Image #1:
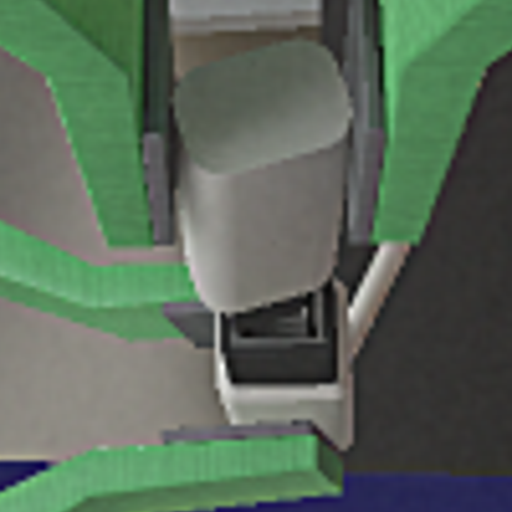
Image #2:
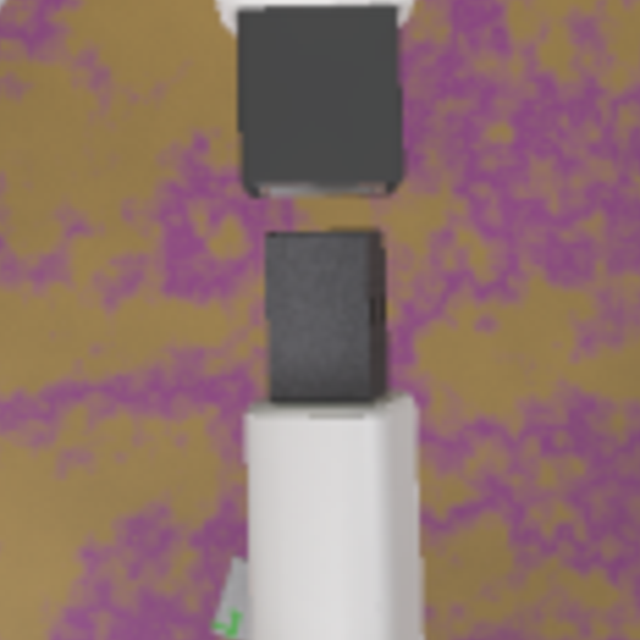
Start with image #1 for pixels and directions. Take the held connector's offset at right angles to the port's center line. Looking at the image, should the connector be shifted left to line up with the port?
No
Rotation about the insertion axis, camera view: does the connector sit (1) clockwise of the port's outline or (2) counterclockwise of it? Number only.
2
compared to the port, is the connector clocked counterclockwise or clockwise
counterclockwise
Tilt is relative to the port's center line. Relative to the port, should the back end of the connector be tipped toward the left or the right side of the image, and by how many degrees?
Toward the left side, 4 degrees
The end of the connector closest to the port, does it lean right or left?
It leans left.
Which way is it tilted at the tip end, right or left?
left
